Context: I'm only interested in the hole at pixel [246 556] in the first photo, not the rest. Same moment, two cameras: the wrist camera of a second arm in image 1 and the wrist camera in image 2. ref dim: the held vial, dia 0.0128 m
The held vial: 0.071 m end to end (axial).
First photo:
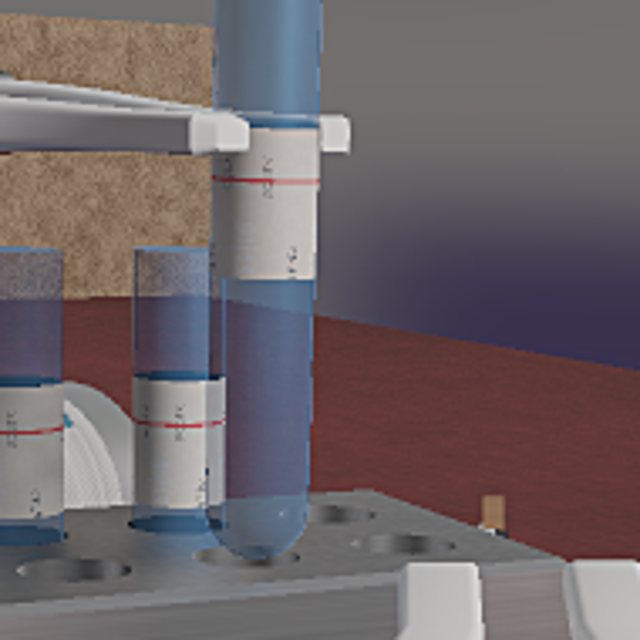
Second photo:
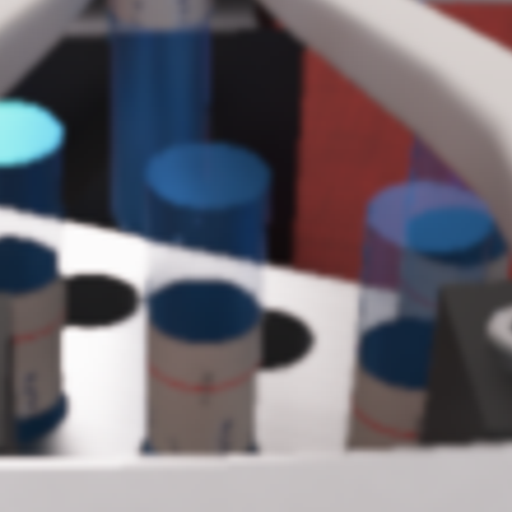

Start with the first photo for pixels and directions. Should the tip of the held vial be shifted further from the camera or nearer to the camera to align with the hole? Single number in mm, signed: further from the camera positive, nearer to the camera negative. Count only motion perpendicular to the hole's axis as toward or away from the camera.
14.1
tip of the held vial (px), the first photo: (256, 557)
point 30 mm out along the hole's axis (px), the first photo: (249, 330)
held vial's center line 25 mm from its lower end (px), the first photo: (260, 359)
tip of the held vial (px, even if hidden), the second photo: (157, 237)
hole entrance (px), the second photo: (89, 299)
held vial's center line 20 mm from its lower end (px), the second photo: (159, 111)
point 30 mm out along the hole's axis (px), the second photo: (86, 104)
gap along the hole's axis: 2.9 mm
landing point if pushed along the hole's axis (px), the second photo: (157, 254)
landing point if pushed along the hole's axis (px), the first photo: (255, 579)
